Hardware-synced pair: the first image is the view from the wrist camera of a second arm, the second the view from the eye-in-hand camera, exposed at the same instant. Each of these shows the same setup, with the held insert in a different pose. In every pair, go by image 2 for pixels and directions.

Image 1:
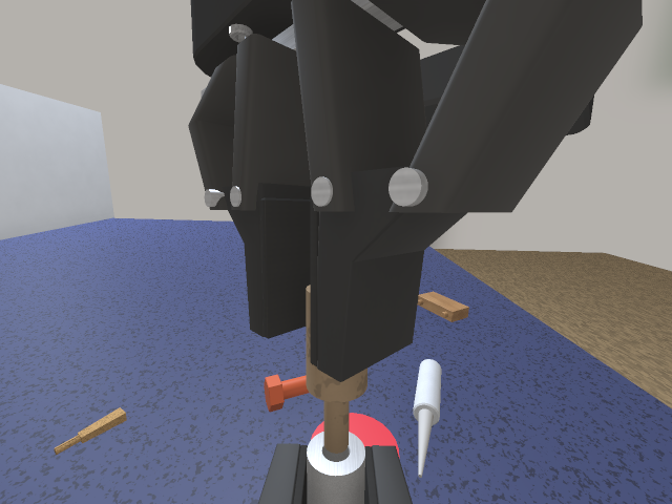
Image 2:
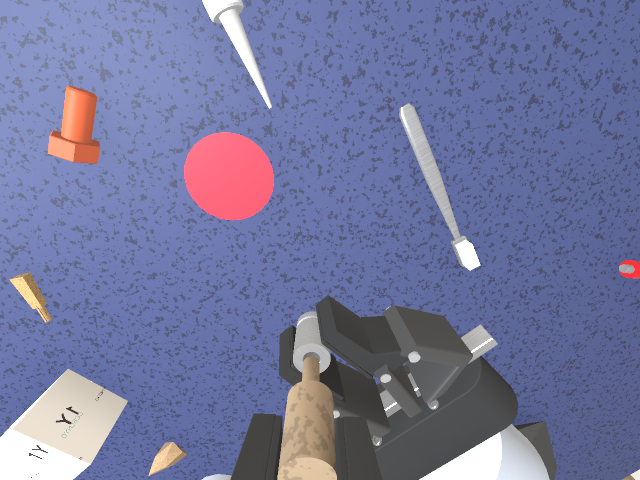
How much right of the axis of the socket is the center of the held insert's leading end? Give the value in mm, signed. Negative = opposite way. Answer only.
0.0
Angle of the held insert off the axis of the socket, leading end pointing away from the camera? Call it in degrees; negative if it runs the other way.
0
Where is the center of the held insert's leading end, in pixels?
[311, 362]
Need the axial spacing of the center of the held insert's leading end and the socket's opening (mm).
1.8 mm

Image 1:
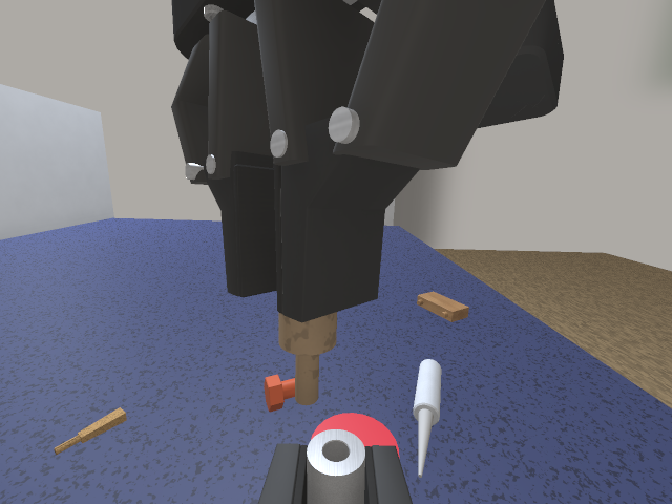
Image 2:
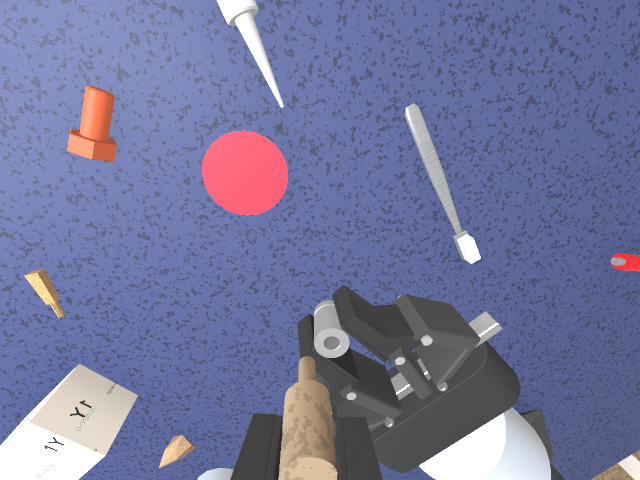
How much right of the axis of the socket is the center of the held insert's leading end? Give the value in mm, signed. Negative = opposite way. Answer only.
-10.3
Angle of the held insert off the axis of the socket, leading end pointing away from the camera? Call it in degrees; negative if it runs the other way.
0
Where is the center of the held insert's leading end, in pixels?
[306, 362]
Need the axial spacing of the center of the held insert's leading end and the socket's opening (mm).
9.9 mm

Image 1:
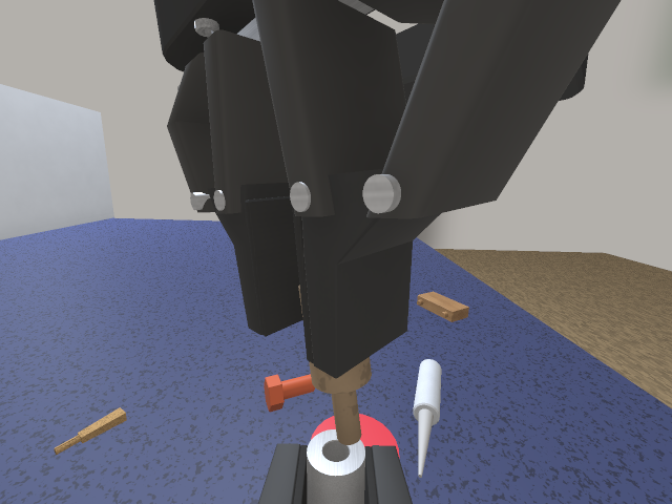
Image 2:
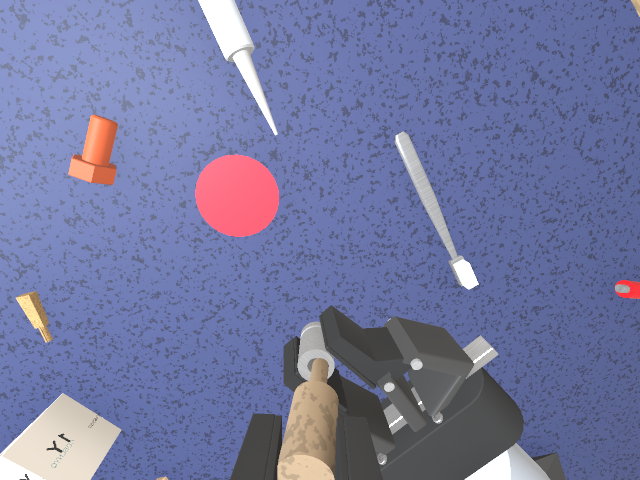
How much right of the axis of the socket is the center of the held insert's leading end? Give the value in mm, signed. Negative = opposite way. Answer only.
1.8
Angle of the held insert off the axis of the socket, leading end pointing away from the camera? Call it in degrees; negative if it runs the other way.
-5
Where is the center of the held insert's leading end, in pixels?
[320, 364]
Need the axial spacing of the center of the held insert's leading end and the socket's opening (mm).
3.2 mm
